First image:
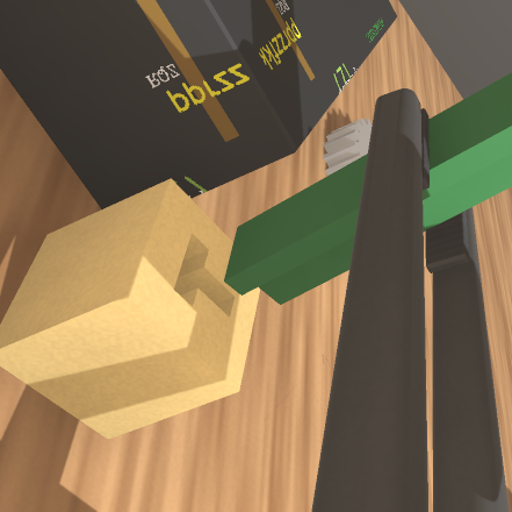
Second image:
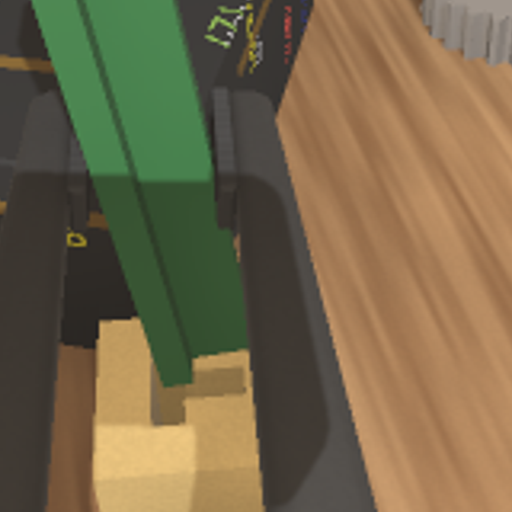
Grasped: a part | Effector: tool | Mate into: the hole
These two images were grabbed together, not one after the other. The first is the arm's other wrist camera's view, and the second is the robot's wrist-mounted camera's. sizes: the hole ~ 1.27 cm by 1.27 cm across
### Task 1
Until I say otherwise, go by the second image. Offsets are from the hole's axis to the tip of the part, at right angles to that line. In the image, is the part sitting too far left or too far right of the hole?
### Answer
Right
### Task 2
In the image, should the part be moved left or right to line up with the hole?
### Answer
Left
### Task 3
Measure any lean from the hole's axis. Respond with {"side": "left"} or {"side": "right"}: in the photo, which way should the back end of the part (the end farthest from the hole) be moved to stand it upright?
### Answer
{"side": "right"}
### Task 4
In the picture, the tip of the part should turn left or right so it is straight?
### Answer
left
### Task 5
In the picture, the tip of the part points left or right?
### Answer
right
